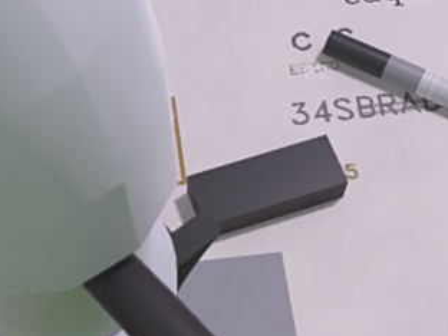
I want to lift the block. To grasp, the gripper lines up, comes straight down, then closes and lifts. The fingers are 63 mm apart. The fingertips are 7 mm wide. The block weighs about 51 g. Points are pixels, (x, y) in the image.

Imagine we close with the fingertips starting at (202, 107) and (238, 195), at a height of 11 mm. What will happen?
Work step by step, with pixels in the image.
Way in: a finger hits the block at (244, 188).
Answer: A finger hits the block on the way in.
